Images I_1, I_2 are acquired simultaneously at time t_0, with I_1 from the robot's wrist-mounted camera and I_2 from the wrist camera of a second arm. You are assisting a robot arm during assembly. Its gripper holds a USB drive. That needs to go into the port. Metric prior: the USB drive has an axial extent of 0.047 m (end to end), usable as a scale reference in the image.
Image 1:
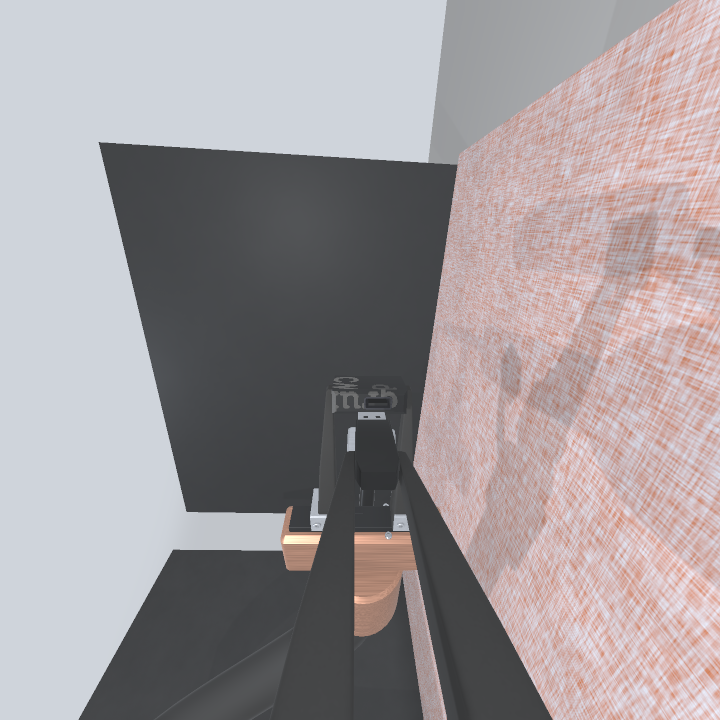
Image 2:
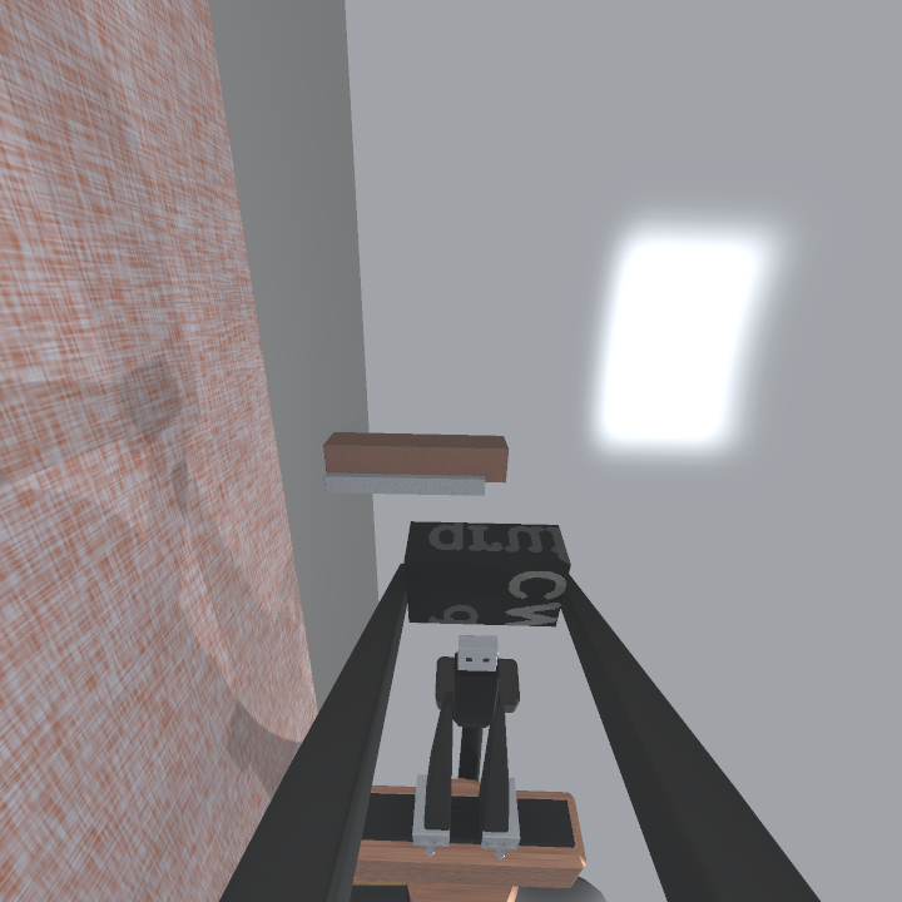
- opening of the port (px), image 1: (378, 403)
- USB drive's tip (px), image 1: (371, 416)
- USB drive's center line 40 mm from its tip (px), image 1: (377, 467)
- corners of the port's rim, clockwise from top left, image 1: (365, 398), (390, 398), (390, 408), (365, 407)
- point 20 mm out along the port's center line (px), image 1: (381, 420)
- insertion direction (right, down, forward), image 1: [-0.01, -0.24, 0.97]
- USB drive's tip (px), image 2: (478, 641)
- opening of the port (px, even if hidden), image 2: (465, 607)
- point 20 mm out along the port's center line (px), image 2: (463, 648)
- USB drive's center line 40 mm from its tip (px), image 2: (473, 708)
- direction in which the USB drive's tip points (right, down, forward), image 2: [0.01, -0.85, -0.52]
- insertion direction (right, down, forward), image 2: [0.01, -0.85, -0.52]
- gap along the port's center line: 17.1 mm
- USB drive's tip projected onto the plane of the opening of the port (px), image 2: (481, 605)
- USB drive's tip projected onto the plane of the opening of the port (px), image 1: (369, 402)
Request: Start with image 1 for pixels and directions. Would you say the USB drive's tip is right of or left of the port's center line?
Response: left
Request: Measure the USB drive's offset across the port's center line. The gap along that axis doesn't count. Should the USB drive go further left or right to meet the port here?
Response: right
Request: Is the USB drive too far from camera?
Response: No
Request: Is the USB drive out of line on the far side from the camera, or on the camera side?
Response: On the camera side, 1.3 mm.
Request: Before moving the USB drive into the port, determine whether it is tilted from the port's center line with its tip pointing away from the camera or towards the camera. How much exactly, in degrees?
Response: 0.0 degrees
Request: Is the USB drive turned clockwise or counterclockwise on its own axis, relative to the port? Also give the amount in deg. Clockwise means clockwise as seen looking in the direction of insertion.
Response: 0.0 degrees
